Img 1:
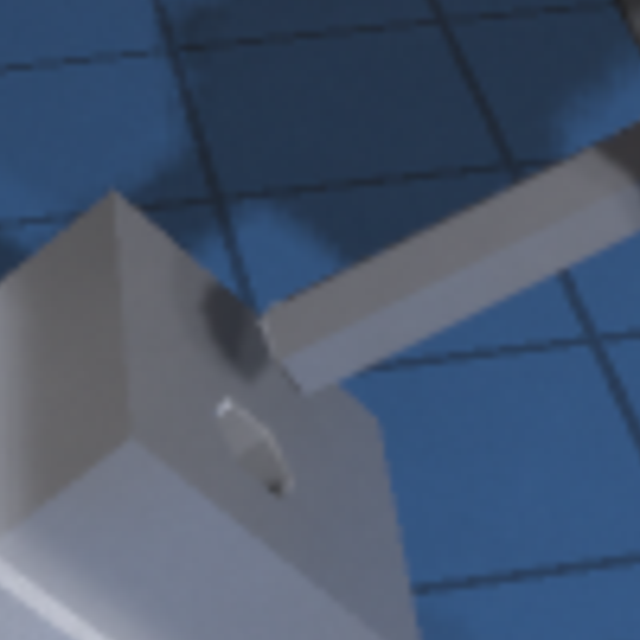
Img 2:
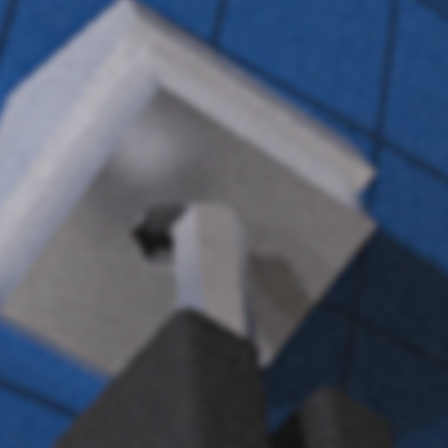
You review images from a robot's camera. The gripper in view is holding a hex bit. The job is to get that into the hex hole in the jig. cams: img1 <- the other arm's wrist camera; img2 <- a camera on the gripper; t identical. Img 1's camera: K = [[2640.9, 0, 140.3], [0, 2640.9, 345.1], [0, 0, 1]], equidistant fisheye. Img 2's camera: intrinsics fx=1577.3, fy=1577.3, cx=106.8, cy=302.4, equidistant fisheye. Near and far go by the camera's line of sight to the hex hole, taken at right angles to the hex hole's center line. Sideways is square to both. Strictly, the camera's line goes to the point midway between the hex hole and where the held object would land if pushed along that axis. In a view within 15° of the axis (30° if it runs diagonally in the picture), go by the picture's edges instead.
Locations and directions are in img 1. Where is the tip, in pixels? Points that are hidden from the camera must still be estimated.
(282, 353)
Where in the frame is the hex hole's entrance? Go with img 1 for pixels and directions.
(254, 448)
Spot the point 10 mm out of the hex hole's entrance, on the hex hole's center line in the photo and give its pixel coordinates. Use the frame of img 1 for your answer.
(362, 367)
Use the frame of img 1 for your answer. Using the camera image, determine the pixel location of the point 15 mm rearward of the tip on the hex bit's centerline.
(475, 257)
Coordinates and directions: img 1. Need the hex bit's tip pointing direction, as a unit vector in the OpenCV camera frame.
[-0.86, 0.44, 0.26]
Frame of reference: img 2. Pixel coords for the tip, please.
(208, 227)
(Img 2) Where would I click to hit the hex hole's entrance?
(169, 235)
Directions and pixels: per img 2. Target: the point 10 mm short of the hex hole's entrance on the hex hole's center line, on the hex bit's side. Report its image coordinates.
(184, 275)
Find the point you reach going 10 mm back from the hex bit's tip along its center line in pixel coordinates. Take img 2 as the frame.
(213, 285)
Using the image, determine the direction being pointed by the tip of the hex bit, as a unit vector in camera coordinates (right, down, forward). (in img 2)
[0.00, -0.60, 0.80]
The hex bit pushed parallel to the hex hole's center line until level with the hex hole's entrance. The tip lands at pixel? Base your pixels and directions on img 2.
(196, 202)
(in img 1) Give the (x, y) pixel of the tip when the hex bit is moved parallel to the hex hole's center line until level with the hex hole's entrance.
(209, 408)
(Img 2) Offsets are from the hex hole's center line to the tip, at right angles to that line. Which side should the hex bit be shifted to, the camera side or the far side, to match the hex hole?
The far side, 2 mm.
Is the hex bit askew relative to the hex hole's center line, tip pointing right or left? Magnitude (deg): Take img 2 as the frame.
10 degrees right
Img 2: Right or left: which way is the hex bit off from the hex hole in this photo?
It's off to the right.
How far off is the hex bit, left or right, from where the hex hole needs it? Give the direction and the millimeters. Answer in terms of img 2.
4 mm right
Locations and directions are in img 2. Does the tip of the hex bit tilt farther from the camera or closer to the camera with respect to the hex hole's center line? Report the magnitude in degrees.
7 degrees closer
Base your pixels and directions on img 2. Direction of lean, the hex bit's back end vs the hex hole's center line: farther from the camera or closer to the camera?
Farther
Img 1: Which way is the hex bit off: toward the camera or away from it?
Toward the camera, 2 mm.
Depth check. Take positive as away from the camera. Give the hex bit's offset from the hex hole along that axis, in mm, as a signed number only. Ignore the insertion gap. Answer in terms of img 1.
-2
